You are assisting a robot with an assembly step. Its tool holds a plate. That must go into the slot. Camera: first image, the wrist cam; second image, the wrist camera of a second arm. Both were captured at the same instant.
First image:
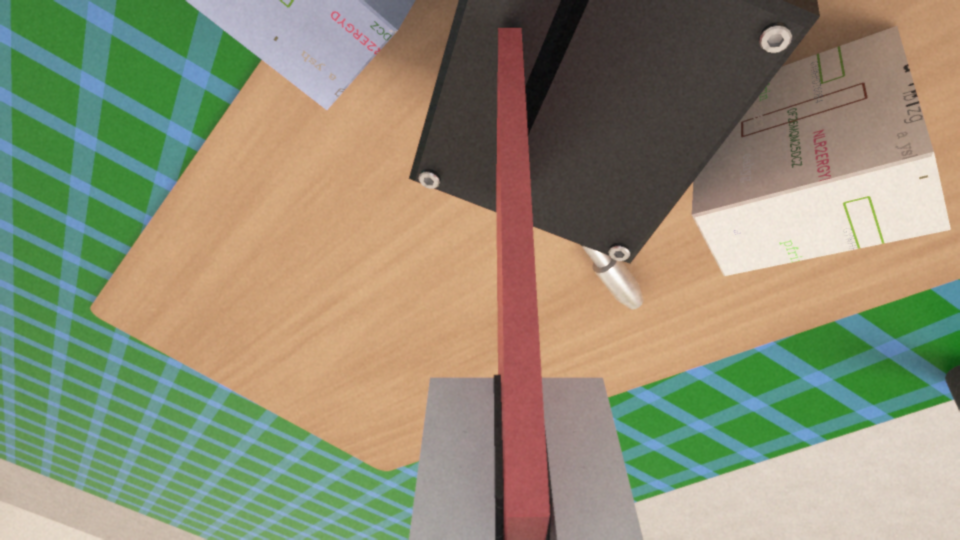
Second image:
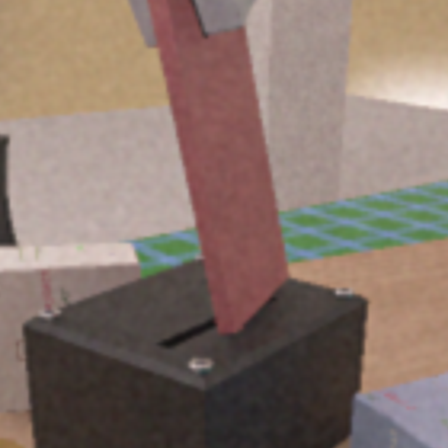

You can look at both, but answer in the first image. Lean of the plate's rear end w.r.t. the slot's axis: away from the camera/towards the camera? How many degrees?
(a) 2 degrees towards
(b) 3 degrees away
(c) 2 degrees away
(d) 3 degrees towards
d
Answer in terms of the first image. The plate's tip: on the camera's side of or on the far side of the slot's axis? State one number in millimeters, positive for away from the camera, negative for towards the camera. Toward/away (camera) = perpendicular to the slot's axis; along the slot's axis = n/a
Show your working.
The first image: tip at (507, 126), slot at (540, 80)
The second image: tip at (257, 303), slot at (220, 319)
Let g be the gap along the axis, d the offset away from the first image's camera, and s the offset to the right in the first image
s ≈ -3.8 mm
In the first image it looks 11.6 mm out along the axis: 0.57 g + 0.82 d + 0.02 s = 11.6
In the second image it looks 4.9 mm out along the axis: 0.93 g + 0.3 d + 0.2 s = 4.9
Solving: g = 1.9 mm, d = 12.9 mm
So: +12.9
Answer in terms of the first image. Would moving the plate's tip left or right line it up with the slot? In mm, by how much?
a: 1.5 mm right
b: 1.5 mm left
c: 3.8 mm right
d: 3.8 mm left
c
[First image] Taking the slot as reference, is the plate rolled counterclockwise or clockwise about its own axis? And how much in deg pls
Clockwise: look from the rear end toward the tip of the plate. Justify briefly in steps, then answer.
Across its tip, its midline runs from (497, 126) to (517, 126)
Matched to the slot, that would run from (497, 123) to (517, 128)
So it's rolled about 17° counterclockwise
So: Counterclockwise, 17 degrees
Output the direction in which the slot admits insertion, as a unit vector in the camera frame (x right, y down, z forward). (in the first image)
[0.22, -0.75, 0.62]
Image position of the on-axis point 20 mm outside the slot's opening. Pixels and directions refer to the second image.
(221, 248)
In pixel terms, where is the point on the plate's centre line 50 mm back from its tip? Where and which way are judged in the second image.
(222, 121)
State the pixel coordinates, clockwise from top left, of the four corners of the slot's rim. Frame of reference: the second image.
(153, 344), (264, 294), (278, 298), (168, 349)
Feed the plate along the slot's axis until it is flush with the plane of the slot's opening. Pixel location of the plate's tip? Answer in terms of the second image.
(257, 308)
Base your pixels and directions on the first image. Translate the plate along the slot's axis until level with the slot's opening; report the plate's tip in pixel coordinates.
(508, 121)
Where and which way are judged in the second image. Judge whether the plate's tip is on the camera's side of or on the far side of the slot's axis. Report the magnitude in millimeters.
Far side, 9.0 mm
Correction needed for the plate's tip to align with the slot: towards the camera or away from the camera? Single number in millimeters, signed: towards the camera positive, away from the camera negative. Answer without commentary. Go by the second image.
+9.0
